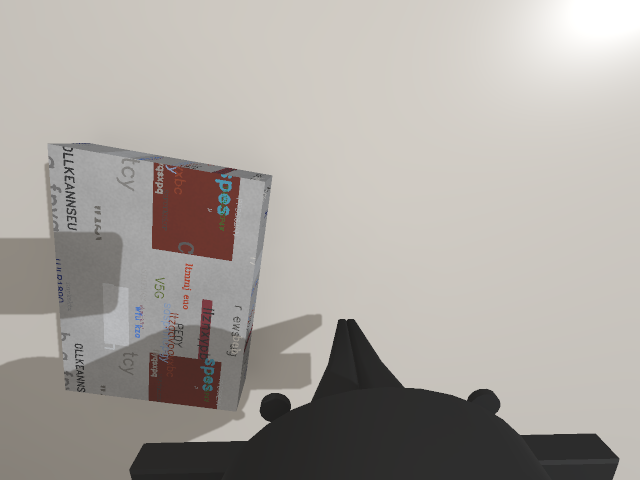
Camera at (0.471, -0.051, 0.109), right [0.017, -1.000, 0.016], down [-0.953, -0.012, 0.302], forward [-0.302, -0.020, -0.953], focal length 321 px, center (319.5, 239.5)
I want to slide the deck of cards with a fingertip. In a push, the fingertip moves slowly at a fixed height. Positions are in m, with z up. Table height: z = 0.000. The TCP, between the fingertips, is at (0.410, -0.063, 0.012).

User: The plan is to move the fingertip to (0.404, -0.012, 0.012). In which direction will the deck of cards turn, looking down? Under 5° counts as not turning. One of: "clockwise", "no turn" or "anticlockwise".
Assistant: clockwise

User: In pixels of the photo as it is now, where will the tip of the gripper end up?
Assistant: (200, 336)

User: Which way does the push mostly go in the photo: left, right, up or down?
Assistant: left

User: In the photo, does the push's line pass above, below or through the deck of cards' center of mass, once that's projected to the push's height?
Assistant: Below it
